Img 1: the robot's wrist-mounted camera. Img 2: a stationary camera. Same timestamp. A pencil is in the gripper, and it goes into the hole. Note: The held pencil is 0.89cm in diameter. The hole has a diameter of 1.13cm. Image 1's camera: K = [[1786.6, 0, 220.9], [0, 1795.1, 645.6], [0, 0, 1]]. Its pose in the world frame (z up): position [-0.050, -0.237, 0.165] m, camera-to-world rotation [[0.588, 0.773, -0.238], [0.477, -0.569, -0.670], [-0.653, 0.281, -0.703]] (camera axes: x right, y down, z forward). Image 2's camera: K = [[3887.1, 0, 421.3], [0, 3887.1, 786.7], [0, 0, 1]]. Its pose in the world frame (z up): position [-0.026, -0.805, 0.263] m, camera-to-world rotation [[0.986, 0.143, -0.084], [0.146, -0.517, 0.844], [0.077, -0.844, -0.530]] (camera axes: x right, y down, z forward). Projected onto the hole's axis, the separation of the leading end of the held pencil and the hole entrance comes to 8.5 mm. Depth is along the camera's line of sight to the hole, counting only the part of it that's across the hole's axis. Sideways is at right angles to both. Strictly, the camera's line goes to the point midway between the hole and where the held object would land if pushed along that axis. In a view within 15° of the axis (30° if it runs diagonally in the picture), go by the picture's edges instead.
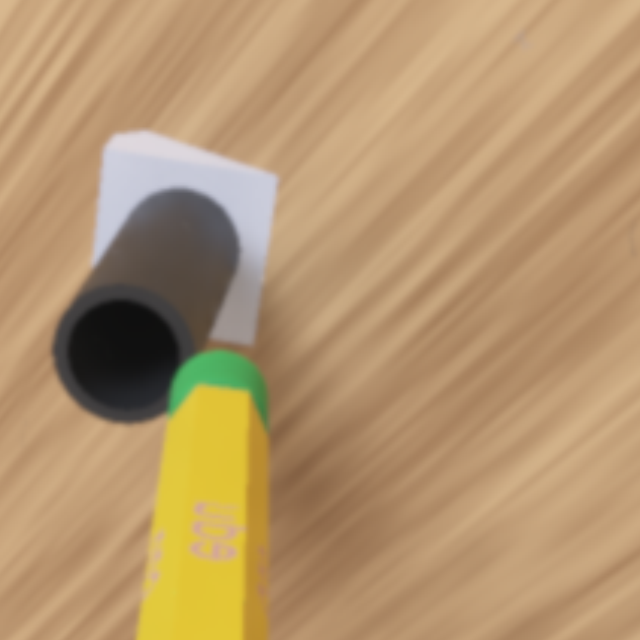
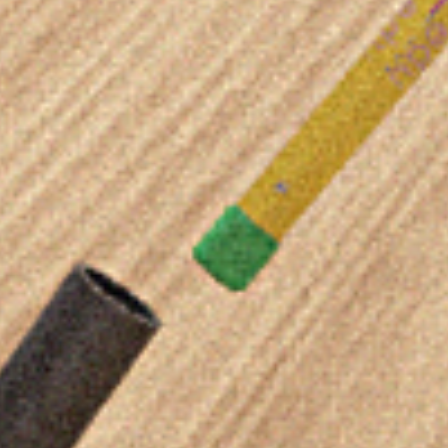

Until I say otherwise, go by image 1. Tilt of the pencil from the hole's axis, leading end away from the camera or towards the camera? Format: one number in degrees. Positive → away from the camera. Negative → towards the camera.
2
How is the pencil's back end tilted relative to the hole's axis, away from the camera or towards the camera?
towards
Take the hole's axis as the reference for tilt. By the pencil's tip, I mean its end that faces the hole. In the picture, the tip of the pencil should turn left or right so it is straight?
right
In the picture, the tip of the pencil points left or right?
left
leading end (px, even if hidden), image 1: x=220, y=394
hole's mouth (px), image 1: x=123, y=355
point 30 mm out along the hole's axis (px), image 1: x=62, y=470
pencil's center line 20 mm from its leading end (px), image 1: x=214, y=475
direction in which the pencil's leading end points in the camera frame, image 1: [0.02, -0.46, 0.89]
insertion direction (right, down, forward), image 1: [0.12, -0.46, 0.88]
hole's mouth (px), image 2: x=119, y=294
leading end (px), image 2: x=213, y=275
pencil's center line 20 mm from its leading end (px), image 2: x=310, y=161
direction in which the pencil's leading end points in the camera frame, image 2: [-0.65, 0.74, 0.18]
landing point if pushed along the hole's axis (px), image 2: x=177, y=325
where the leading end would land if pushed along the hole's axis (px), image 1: x=230, y=364
